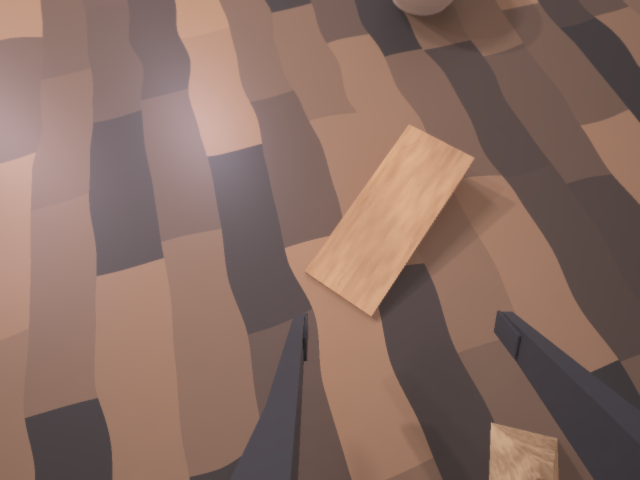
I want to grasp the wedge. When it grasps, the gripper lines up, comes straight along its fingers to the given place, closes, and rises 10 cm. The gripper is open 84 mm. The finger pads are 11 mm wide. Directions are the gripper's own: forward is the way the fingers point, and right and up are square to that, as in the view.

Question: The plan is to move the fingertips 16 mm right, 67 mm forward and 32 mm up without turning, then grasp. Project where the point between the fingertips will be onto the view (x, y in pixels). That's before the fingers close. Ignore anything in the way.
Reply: (408, 212)

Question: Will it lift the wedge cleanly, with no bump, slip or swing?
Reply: No.

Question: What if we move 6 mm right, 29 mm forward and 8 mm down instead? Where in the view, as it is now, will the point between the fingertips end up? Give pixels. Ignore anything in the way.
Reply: (400, 304)

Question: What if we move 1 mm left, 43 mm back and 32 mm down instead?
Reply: (415, 459)

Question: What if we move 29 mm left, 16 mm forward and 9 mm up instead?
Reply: (335, 287)

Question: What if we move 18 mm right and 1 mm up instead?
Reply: (442, 318)
